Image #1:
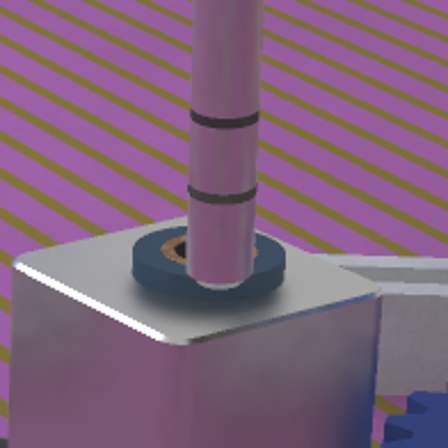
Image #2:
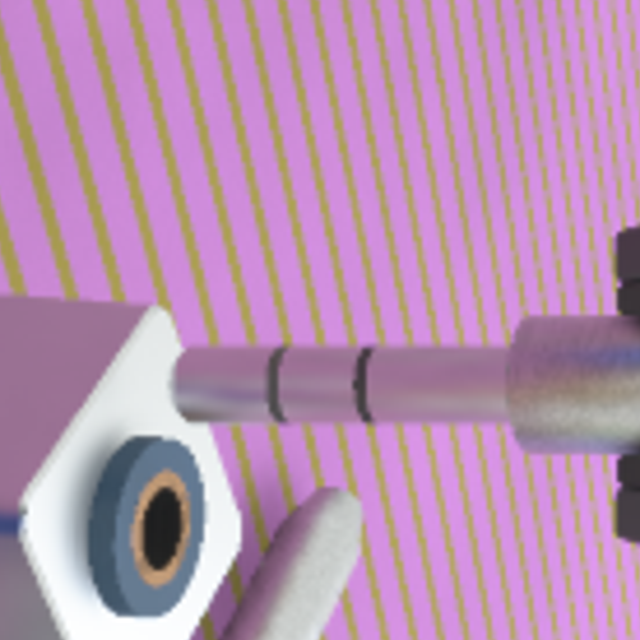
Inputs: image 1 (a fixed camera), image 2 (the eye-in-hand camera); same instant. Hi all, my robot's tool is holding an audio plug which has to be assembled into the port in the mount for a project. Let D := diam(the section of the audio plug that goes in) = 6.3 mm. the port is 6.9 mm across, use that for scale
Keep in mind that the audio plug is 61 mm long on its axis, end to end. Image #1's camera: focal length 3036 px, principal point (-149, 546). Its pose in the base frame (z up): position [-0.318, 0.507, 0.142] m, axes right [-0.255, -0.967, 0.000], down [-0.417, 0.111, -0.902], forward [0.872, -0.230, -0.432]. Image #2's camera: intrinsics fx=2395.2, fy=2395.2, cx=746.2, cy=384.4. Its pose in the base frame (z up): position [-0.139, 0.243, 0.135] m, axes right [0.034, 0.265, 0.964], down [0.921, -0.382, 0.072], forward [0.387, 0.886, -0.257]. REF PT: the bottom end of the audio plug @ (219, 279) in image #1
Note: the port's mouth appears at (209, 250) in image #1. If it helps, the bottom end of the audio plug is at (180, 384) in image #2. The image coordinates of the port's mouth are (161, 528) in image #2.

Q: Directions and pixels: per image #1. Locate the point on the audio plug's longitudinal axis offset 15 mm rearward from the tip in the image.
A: (224, 131)
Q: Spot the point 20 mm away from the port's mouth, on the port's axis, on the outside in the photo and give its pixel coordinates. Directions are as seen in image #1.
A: (219, 54)
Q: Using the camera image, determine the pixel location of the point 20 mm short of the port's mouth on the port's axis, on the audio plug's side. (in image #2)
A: (386, 550)
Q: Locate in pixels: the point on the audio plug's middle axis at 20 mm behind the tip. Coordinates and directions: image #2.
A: (410, 384)
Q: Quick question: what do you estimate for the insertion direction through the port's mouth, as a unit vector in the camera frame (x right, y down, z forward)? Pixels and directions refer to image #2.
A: [-0.96, -0.07, 0.26]
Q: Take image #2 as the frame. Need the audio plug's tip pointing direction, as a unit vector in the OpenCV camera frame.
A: [-0.97, 0.00, 0.24]
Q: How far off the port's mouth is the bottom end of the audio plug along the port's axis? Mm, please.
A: 2 mm
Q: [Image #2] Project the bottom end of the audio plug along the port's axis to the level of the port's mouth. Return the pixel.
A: (164, 383)
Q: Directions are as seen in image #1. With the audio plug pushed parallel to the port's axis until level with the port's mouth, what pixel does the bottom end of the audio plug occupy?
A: (218, 294)
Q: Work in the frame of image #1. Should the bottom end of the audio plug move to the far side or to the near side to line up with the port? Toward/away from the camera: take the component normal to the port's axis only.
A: far side
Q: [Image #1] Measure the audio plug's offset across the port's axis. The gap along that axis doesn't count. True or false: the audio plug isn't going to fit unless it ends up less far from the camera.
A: False
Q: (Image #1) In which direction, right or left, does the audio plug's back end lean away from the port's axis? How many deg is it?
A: 1.0° left
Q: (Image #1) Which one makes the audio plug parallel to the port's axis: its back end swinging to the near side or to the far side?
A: far side
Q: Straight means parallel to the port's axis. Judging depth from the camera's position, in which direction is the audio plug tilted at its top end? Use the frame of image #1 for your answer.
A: Toward the camera's position
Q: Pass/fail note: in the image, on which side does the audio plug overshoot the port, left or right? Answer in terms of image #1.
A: Right
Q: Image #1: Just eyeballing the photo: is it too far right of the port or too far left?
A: It's too far right.
